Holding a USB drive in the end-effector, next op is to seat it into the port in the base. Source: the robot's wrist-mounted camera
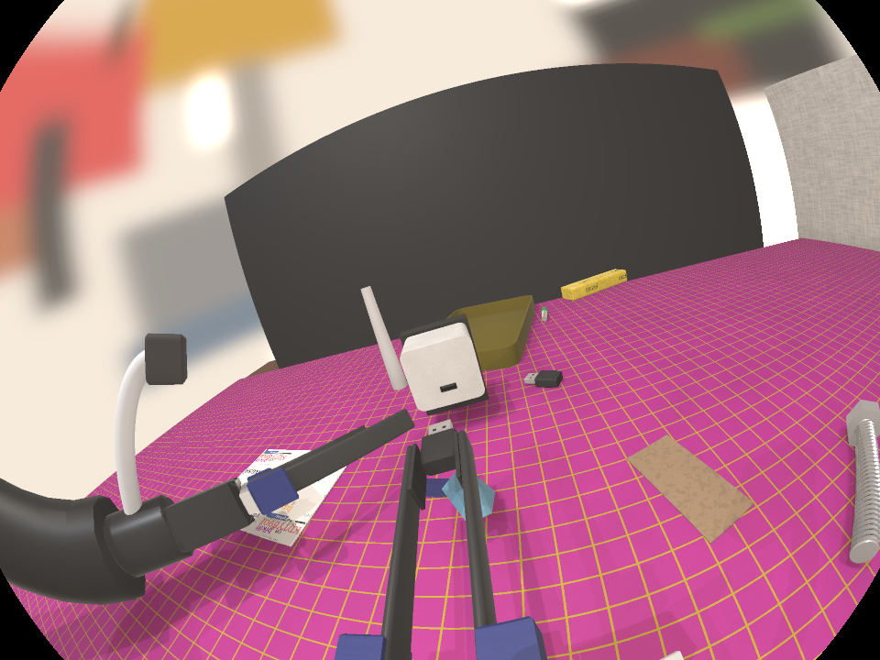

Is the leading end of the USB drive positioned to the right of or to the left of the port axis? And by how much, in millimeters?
left, 6.0 mm
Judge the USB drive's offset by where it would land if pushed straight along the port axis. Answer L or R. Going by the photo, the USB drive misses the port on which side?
L
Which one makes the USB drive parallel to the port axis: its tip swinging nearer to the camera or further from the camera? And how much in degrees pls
further, 1 degree
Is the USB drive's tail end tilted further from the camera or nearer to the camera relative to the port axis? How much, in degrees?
further, 1 degree
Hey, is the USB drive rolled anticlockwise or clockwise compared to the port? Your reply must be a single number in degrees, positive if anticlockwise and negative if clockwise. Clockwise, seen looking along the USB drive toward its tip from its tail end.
+4
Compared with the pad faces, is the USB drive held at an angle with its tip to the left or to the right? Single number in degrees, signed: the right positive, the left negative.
0
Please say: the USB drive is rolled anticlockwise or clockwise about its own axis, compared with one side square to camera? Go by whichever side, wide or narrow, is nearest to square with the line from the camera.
anticlockwise
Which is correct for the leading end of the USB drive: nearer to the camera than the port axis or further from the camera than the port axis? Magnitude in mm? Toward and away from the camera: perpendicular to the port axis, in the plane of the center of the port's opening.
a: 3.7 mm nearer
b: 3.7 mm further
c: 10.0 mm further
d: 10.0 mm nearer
d
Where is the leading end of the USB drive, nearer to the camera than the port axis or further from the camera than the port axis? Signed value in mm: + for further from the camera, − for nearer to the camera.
-10.0
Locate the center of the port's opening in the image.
(448, 387)
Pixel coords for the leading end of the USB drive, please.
(440, 425)
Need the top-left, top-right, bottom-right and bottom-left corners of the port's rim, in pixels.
(439, 387), (455, 382), (457, 388), (441, 392)
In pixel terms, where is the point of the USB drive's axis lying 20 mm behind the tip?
(440, 448)
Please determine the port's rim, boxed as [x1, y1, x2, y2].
[439, 382, 457, 392]
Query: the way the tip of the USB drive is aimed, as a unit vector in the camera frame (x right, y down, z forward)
[0.00, -0.28, 0.96]
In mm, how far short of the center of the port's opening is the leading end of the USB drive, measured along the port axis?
67.2 mm
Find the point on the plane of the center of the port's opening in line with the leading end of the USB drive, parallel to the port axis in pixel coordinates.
(439, 375)
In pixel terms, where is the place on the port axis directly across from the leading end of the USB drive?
(452, 440)
